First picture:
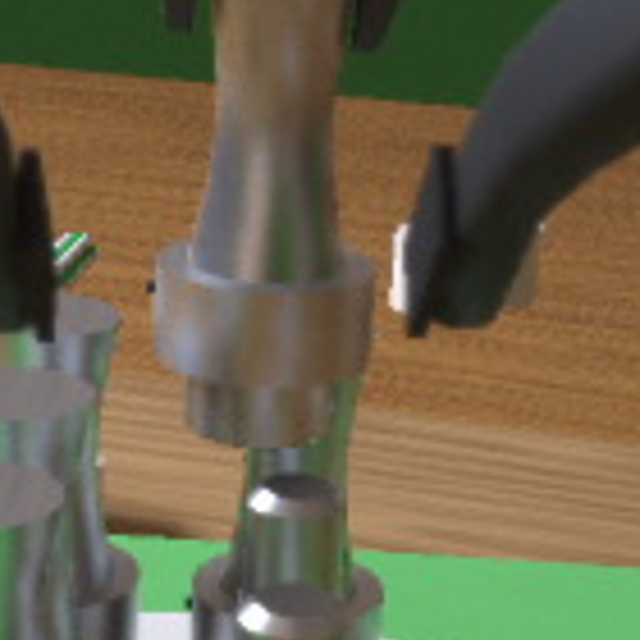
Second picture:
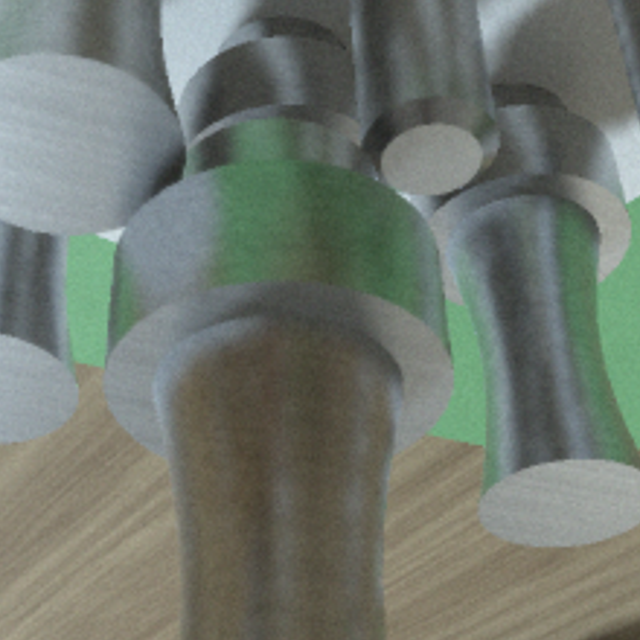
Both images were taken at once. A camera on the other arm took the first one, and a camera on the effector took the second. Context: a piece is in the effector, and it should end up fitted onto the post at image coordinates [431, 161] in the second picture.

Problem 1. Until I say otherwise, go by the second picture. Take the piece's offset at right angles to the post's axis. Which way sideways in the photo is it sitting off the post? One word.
left
